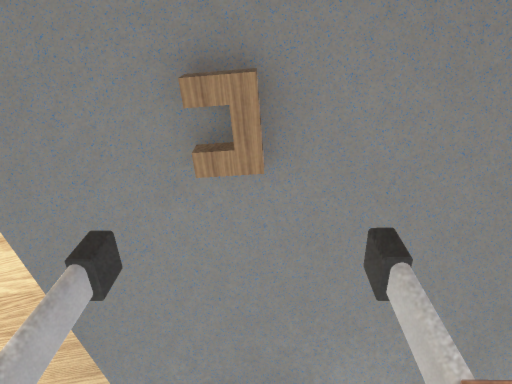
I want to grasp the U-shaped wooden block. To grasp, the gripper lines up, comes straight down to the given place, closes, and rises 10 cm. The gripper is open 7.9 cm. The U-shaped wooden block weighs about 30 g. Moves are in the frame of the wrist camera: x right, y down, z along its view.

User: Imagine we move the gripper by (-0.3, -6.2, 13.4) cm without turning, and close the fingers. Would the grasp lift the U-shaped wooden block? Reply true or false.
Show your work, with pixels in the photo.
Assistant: Open fingertips: (190, 131) and (300, 129)
Their height above the table: 1.2 cm
Way in: clear.
The fingers overlap it by 0.7 cm from their tips.
Width at the pads: 1.9 cm
Once gripped, the pads press on it head-on.
Weight: about 30 g
Center of mass: (230, 124), 1.3 cm horizontally from the middle of where it's gripped
The pads can hold that.
Answer: true

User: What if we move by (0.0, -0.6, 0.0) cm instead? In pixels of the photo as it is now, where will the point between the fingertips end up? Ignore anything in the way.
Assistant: (240, 230)

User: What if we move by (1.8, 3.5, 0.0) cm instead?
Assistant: (297, 357)

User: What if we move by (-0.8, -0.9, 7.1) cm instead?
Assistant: (232, 209)

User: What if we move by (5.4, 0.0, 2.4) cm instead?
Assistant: (382, 238)

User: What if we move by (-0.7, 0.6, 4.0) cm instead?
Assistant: (229, 246)

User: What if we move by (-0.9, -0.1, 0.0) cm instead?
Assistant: (210, 246)

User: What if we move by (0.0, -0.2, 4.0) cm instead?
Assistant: (244, 227)

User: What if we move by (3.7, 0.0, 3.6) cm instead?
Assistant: (331, 234)
